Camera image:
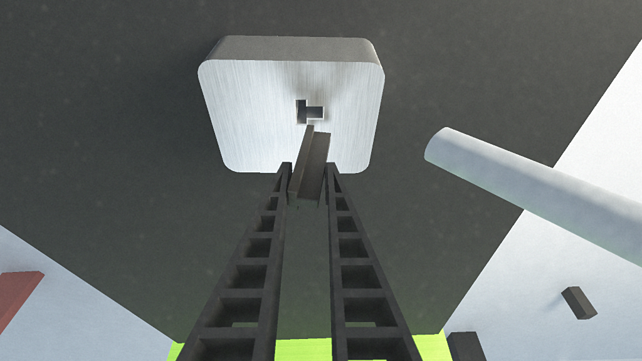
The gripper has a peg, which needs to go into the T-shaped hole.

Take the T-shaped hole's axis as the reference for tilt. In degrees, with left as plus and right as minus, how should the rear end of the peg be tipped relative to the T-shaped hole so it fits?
-8°
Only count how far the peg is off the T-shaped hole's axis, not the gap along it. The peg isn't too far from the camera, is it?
Yes, it is.
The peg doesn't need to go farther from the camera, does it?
No, it doesn't.
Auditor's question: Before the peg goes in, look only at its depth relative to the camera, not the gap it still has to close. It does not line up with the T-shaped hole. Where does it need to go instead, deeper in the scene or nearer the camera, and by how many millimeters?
Nearer the camera, 9 mm
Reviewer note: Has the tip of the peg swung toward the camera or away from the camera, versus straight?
The tip has swung 2° toward the camera.
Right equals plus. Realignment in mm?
-6 mm
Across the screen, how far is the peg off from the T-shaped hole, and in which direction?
6 mm to the right
